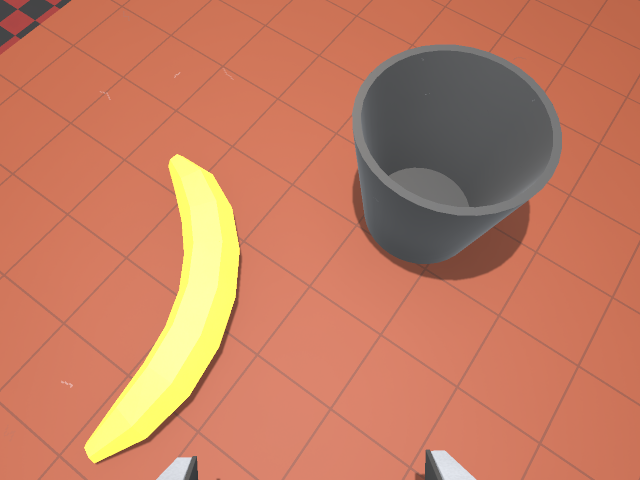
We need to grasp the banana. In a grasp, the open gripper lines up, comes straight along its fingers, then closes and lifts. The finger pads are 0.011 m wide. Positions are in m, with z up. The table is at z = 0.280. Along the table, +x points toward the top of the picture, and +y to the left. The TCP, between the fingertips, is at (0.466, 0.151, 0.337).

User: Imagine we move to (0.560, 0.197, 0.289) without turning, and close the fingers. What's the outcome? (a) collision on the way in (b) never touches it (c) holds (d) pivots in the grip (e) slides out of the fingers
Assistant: c
